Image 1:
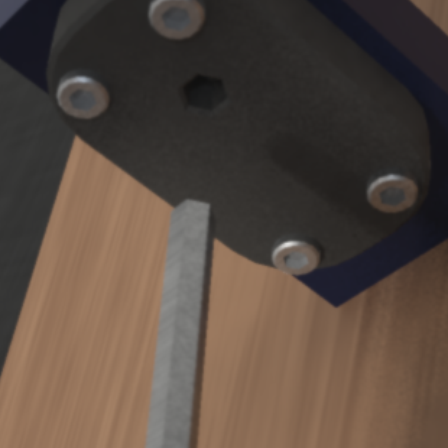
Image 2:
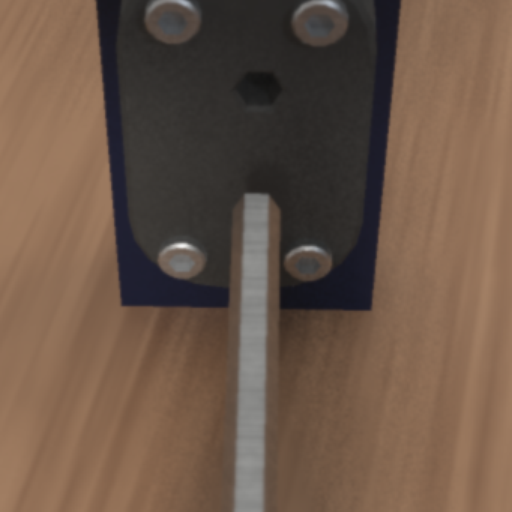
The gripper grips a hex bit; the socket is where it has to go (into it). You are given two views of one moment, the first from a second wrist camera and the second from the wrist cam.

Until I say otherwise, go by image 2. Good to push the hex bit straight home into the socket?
Yes. It's lined up and straight, so push it straight in.
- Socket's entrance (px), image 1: (204, 95)
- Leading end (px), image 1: (193, 214)
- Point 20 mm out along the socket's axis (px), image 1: (190, 242)
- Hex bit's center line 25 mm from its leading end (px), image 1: (172, 434)
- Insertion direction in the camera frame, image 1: [0.10, -0.79, 0.61]
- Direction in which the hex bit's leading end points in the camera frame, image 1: [0.10, -0.79, 0.61]
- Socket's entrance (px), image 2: (259, 91)
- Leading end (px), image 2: (256, 207)
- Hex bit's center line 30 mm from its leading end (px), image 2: (249, 475)
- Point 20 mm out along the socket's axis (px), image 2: (255, 235)
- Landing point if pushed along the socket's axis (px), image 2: (259, 92)
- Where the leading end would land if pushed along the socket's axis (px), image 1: (205, 95)
